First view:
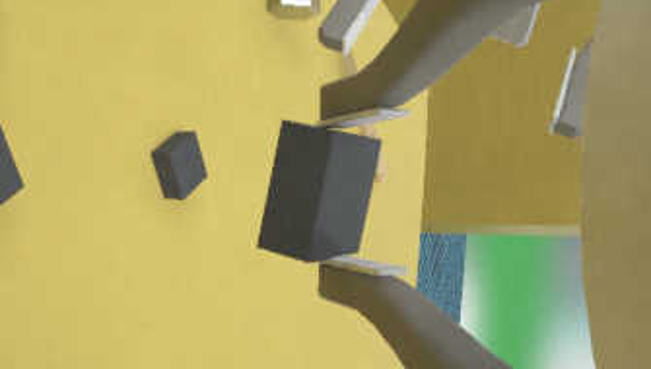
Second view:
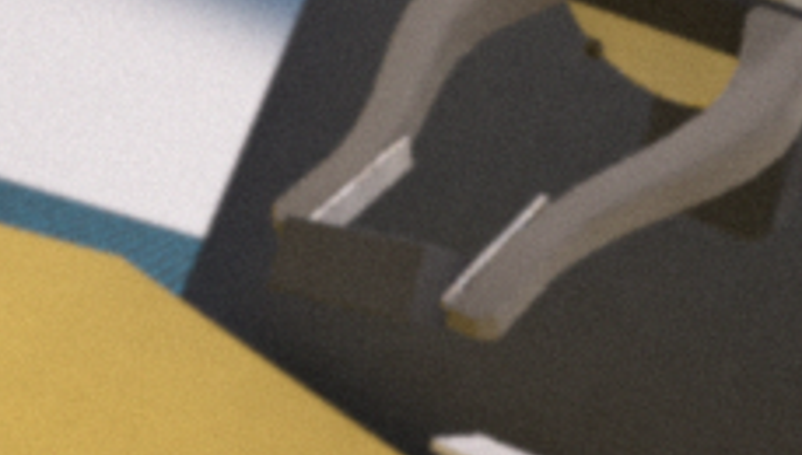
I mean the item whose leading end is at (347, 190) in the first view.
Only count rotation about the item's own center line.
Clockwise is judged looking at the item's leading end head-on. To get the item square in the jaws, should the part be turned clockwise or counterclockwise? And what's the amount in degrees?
12.5 deg clockwise
